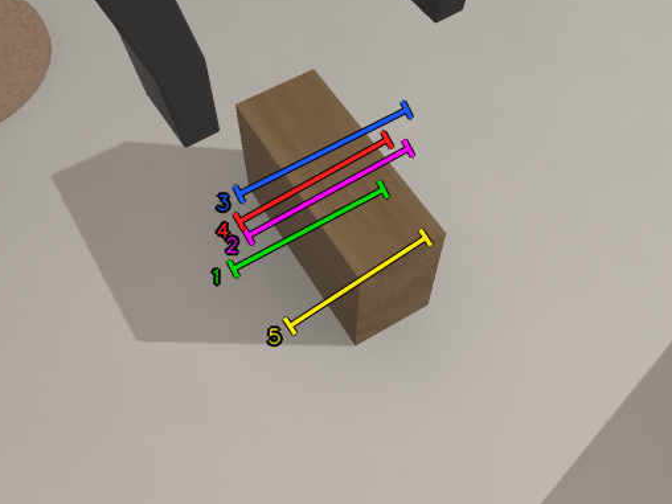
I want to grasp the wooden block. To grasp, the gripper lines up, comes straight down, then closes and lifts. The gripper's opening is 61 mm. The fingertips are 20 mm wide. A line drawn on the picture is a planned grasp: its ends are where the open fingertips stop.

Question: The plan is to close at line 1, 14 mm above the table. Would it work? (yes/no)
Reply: yes
